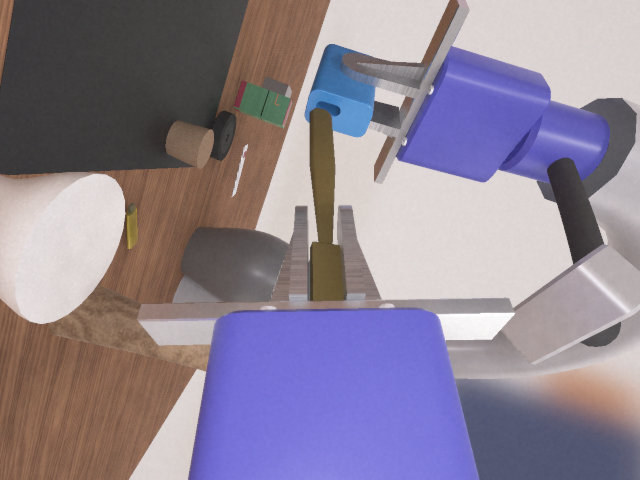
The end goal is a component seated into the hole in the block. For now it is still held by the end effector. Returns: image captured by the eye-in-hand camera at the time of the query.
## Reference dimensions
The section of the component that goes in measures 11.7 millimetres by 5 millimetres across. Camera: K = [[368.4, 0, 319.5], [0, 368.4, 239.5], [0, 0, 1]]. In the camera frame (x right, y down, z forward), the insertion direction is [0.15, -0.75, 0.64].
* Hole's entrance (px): (328, 108)
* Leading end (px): (320, 111)
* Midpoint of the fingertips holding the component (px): (322, 214)
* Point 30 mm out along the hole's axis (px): (319, 143)
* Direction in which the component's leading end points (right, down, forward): [-0.02, -0.78, 0.62]

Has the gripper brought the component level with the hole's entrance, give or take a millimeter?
Yes
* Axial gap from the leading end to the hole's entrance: 0.8 mm
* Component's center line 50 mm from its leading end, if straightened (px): (303, 172)
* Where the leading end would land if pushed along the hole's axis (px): (320, 110)

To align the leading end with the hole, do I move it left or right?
Right

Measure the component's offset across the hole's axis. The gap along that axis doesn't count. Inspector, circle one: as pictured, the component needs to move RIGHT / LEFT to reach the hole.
Right

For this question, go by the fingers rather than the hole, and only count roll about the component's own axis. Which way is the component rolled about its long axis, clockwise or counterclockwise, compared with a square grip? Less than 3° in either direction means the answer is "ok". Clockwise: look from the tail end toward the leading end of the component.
Clockwise

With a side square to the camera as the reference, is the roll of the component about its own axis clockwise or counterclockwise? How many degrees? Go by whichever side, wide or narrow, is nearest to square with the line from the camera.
Clockwise, 17°

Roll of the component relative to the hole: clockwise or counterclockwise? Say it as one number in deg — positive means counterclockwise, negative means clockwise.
-1

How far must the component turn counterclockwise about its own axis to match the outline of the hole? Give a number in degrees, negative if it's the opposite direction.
+1

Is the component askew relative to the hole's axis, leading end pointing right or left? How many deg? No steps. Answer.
Left, 10°

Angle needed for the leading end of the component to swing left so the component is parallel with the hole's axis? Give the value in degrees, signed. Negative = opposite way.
-10

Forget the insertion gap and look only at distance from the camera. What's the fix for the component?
Move it toward the camera.
